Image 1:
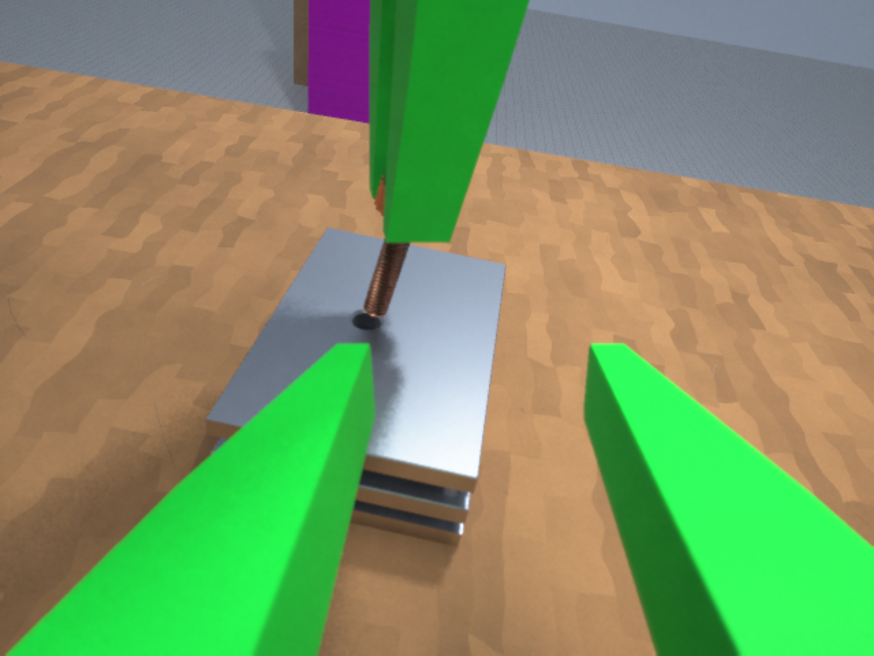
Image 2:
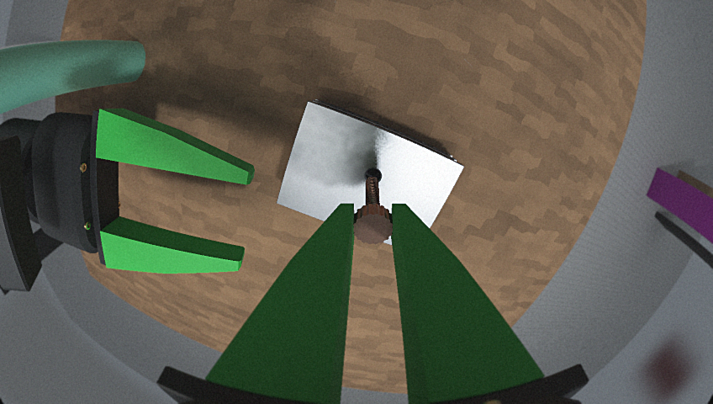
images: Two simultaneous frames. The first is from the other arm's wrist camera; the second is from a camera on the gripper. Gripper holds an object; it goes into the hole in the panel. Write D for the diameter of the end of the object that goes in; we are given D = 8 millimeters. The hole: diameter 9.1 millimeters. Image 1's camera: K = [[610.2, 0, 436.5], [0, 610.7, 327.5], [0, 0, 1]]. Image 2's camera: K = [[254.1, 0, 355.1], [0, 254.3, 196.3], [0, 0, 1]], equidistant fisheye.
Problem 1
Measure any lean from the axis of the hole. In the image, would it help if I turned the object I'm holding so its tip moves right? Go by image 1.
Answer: Yes
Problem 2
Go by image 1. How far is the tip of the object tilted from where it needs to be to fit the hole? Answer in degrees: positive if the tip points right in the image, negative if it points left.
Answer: -10°
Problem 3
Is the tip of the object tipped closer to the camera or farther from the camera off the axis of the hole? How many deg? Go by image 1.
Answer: closer, 2°
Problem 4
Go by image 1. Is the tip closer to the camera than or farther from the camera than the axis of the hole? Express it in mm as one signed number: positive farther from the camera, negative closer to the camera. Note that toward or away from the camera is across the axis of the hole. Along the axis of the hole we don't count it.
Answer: -0.3
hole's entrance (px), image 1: [366, 319]
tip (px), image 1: [374, 310]
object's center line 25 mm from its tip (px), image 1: [396, 243]
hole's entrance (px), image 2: [373, 176]
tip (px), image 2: [372, 181]
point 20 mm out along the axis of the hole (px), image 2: [373, 188]
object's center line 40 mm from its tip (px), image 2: [372, 225]
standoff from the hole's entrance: 4.3 mm
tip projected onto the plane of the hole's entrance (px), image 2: [371, 179]
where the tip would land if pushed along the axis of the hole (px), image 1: [373, 320]
